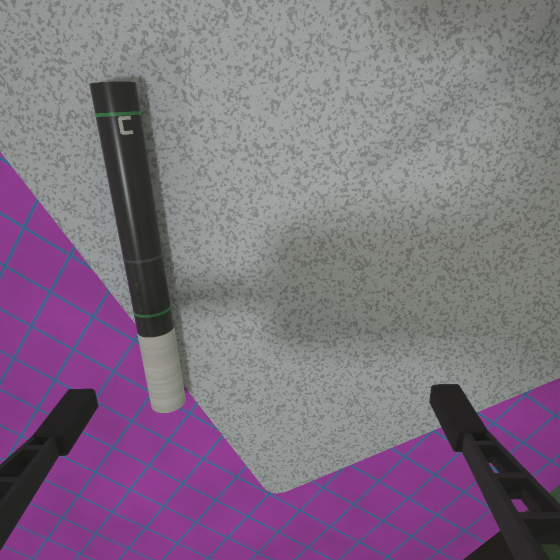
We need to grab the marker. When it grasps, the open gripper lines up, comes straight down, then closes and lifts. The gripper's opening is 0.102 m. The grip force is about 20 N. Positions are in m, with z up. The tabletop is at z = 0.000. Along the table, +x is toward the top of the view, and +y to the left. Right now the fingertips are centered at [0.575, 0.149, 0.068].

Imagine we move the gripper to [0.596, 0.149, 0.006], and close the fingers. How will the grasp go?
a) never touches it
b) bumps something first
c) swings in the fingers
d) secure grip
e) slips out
b

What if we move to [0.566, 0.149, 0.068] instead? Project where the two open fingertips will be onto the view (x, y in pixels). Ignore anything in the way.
[104, 422] and [427, 419]

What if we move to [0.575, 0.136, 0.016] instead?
[180, 319] and [422, 315]

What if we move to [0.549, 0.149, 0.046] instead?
[132, 416] and [401, 413]

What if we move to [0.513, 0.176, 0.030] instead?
[95, 457] and [323, 455]
